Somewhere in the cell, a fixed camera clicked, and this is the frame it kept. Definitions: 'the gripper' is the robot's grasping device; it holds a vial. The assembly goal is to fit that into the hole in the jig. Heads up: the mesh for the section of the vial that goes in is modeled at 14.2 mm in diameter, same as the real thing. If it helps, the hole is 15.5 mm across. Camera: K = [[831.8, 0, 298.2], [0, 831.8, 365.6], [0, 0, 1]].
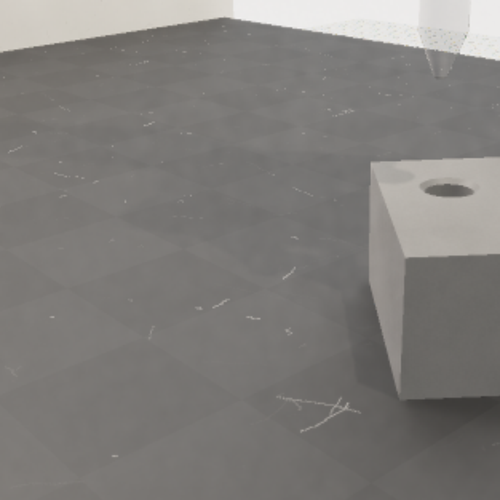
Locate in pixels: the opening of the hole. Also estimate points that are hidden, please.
(449, 187)

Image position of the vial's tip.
(440, 77)

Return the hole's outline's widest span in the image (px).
51 px

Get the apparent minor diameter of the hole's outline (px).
16 px

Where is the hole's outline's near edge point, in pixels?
(449, 195)

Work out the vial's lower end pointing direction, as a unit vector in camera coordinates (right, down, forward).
[0.03, 0.85, 0.52]

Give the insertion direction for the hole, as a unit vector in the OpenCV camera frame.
[0.03, 0.86, 0.51]

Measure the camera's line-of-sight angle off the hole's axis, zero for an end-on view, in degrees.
71.2 deg

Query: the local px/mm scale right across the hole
3.3

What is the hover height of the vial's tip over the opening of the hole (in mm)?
33 mm

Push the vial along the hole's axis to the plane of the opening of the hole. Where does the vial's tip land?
(434, 187)

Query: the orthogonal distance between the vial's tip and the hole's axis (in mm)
5 mm
